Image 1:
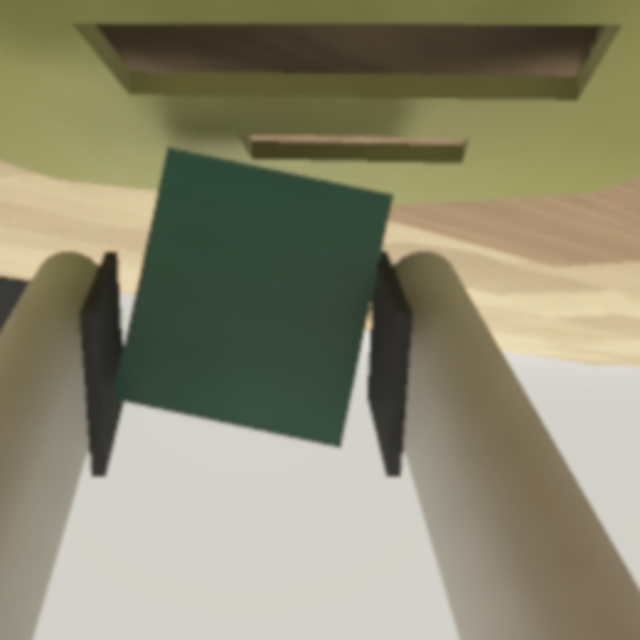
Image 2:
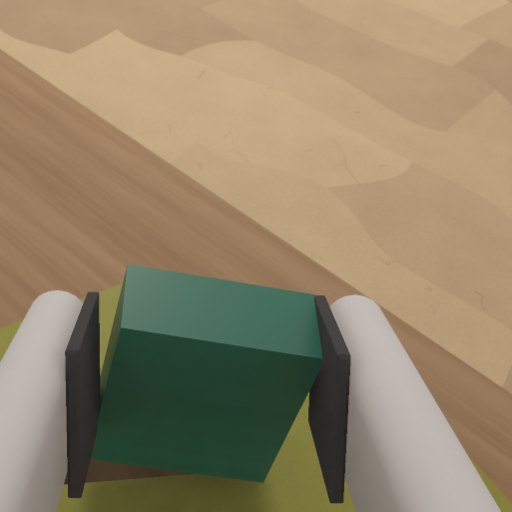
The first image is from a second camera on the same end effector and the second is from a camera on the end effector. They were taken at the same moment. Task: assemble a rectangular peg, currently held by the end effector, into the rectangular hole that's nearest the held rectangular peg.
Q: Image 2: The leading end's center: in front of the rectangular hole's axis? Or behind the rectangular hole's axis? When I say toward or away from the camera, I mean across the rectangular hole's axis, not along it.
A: In front
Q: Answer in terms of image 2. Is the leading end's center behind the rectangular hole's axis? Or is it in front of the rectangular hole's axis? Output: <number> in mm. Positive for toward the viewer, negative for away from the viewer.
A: +1.1
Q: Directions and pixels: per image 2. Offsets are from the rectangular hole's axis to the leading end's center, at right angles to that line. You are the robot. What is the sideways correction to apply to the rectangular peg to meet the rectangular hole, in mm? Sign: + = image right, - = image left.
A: -10.9 mm
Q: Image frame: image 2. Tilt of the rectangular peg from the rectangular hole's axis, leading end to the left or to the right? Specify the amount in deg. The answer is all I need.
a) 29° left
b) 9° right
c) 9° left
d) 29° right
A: c
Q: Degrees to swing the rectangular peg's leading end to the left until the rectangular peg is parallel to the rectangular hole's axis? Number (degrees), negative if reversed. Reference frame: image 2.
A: -9
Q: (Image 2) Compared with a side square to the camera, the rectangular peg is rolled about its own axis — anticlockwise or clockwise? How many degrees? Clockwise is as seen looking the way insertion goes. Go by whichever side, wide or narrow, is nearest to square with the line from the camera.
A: Anticlockwise, 16°
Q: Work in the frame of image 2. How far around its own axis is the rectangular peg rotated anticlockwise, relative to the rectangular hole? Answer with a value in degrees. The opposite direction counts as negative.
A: -8
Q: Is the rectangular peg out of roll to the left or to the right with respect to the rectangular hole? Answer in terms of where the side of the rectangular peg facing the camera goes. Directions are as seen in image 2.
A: Left
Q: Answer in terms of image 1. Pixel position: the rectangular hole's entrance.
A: [353, 149]
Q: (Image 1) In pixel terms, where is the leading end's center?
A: [278, 180]
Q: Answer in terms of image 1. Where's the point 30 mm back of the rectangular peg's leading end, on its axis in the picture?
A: [236, 377]
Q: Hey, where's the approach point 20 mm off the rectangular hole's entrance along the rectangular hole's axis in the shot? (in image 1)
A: [346, 281]
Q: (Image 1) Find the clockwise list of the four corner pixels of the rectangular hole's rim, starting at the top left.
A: [237, 134], [469, 138], [462, 163], [250, 159]
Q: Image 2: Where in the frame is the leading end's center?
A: [177, 437]
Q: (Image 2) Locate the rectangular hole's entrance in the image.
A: [120, 446]
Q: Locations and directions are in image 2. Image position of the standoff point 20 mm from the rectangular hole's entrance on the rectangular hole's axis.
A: [121, 384]
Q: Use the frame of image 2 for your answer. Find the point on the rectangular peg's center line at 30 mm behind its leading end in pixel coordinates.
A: [213, 337]
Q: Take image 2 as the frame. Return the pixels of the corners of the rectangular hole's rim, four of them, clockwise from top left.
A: [35, 420], [199, 409], [209, 472], [33, 487]
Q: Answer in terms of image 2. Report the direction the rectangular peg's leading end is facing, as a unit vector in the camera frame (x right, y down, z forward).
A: [-0.21, 0.78, 0.59]
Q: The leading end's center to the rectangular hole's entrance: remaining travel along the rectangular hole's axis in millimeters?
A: 5.7 mm
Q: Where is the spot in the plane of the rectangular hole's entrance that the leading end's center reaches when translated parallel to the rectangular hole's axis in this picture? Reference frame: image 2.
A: [175, 454]
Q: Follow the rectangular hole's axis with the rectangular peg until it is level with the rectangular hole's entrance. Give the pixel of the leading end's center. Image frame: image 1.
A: [281, 143]
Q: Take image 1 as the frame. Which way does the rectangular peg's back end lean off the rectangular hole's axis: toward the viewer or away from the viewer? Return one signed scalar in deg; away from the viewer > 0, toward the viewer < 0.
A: 0
